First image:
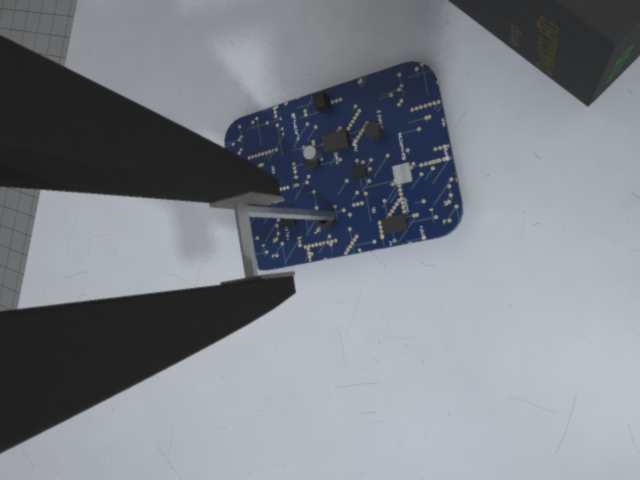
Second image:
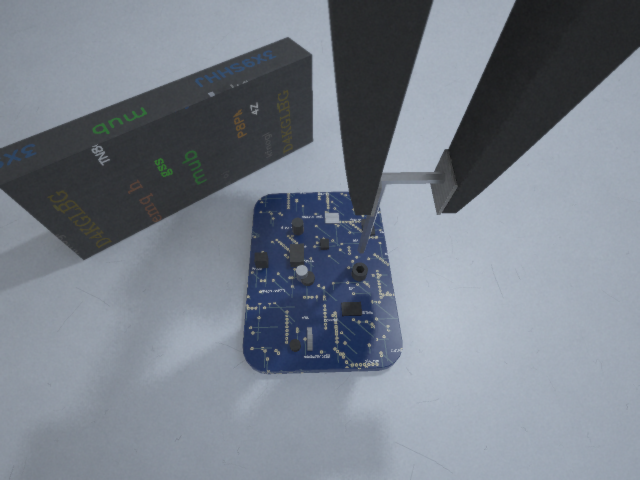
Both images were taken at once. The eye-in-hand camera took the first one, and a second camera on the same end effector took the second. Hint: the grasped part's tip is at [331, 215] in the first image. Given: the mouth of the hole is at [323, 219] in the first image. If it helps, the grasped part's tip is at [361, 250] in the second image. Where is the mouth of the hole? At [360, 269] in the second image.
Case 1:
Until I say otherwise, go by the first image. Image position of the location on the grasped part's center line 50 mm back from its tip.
[258, 210]

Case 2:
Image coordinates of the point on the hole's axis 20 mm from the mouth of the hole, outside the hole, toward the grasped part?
[303, 216]

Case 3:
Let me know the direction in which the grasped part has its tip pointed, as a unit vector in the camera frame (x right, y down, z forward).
[0.48, -0.01, 0.87]

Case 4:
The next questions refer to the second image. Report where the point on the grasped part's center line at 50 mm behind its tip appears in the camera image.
[378, 193]

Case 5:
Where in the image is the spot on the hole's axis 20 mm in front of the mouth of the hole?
[364, 248]

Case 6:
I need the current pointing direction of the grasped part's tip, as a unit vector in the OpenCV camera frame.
[0.00, 0.44, 0.90]

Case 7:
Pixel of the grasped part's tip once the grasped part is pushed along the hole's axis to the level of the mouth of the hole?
[359, 257]

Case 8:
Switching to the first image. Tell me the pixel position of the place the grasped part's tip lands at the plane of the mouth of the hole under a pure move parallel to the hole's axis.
[337, 216]

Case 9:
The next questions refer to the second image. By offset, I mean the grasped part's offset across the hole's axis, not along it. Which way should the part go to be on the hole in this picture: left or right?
right

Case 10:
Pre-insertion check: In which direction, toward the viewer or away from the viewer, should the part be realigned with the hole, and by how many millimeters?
Toward the viewer, 6.6 mm

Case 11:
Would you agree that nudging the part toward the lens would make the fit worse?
No

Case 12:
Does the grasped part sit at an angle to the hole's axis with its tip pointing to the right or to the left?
left

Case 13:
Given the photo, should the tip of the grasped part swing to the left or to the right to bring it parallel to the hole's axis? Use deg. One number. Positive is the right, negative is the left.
2

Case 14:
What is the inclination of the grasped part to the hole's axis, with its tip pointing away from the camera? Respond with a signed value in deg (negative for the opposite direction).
6

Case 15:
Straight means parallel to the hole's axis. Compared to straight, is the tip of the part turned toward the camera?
No

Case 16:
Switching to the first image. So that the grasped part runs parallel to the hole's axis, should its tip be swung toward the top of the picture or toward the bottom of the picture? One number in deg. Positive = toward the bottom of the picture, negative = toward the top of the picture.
3

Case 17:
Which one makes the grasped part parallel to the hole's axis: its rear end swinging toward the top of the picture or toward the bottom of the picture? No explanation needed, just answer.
up
